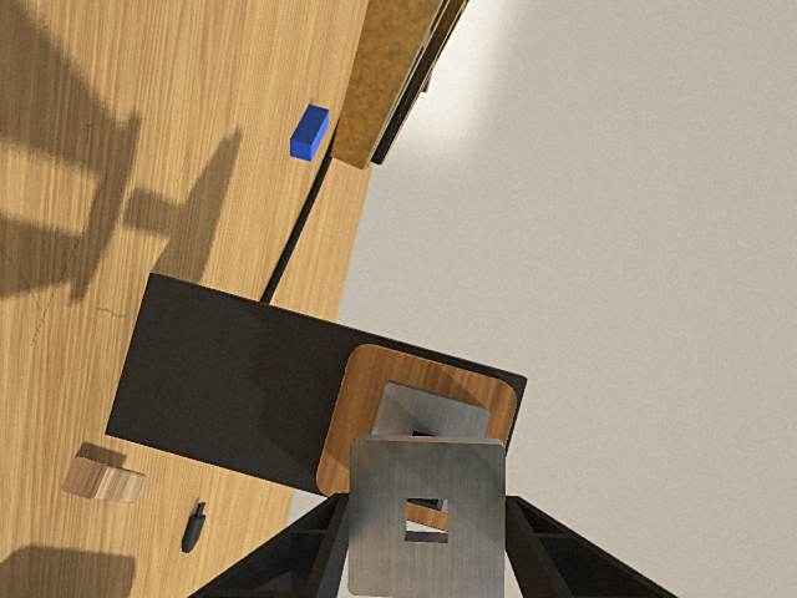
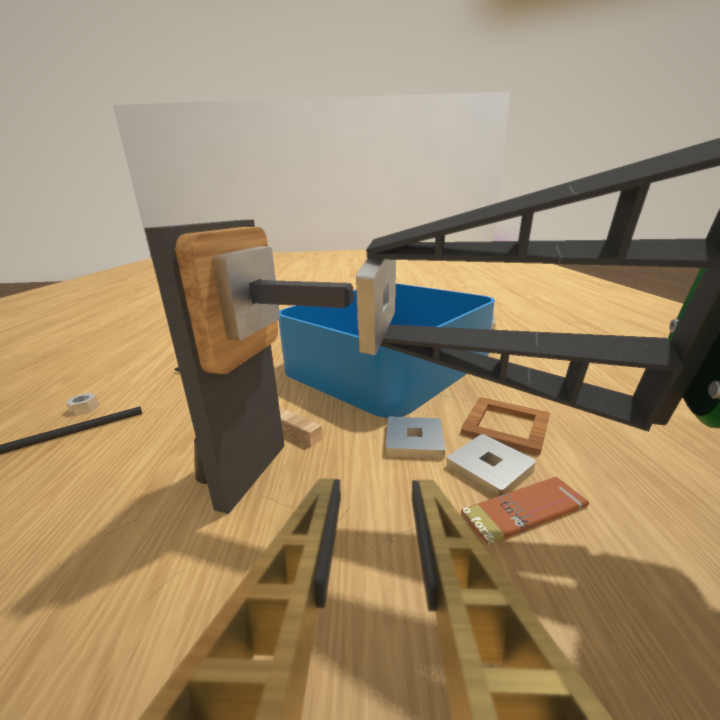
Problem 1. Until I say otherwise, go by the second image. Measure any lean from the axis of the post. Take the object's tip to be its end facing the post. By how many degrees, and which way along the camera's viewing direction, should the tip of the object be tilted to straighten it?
2° away from the camera

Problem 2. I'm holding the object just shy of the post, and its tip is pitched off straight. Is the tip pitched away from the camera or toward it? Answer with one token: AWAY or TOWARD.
TOWARD

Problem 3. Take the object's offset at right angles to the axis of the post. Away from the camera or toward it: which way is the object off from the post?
away

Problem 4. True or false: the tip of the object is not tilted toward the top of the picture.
False

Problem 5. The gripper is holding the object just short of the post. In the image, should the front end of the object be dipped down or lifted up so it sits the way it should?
down

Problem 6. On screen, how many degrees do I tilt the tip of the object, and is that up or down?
4°, down
